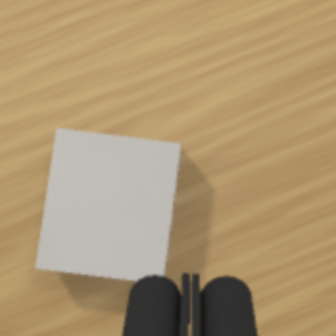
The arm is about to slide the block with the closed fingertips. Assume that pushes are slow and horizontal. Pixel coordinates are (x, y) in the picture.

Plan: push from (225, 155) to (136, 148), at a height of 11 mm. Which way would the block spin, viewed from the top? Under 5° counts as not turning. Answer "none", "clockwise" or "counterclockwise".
counterclockwise

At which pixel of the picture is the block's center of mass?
(113, 204)

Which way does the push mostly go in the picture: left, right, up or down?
left
